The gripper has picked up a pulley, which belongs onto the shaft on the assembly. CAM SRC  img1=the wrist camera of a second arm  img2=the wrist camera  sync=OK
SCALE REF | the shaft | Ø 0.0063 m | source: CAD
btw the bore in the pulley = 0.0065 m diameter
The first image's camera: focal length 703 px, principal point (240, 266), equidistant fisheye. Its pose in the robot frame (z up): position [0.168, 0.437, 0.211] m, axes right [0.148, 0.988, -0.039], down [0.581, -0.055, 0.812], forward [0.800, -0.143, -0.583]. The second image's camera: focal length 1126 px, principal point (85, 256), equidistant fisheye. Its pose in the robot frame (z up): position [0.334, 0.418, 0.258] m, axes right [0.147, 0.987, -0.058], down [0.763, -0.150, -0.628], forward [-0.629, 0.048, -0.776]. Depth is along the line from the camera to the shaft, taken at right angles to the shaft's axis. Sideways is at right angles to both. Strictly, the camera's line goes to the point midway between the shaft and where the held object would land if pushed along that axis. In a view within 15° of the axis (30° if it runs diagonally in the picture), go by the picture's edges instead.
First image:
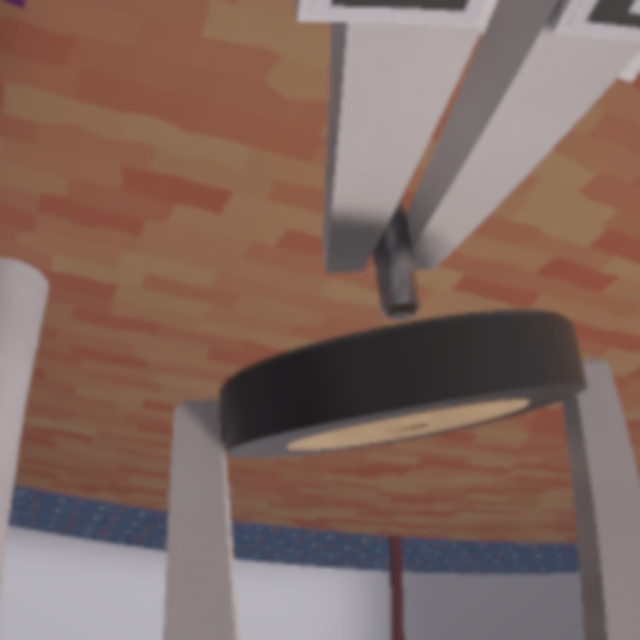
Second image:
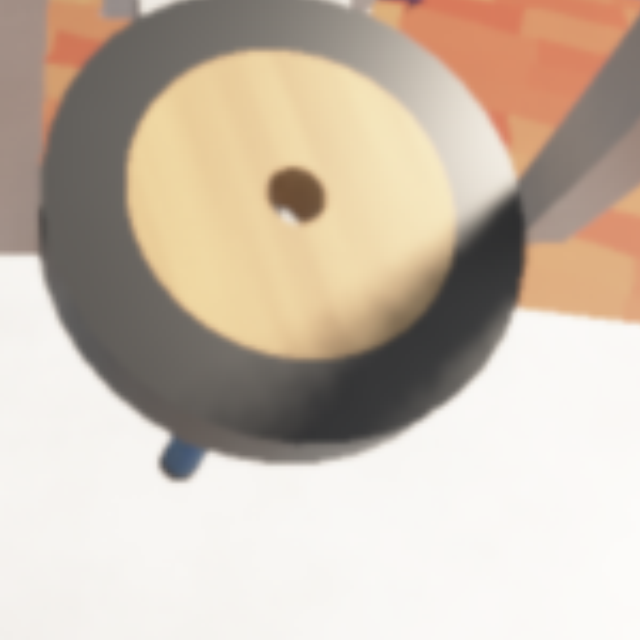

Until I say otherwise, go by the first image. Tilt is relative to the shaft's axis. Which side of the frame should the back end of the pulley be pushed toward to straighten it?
Left
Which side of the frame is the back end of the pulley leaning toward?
Right
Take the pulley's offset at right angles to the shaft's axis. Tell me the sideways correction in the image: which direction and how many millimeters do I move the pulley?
Right, 1.6 mm
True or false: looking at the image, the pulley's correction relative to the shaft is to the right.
True
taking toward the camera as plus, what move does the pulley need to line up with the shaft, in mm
-3.4 mm
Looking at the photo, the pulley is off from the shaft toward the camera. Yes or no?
Yes
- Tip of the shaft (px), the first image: (401, 316)
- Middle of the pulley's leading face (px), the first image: (397, 363)
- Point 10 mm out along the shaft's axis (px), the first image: (410, 381)
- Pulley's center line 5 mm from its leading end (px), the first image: (403, 397)
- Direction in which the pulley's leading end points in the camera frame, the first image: [-0.12, -0.93, 0.34]
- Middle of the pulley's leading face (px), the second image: (273, 233)
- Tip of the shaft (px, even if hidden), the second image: (281, 284)
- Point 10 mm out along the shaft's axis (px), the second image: (301, 250)
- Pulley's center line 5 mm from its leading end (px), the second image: (285, 213)
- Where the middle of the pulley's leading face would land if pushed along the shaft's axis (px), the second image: (259, 261)
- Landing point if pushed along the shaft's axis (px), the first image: (390, 312)
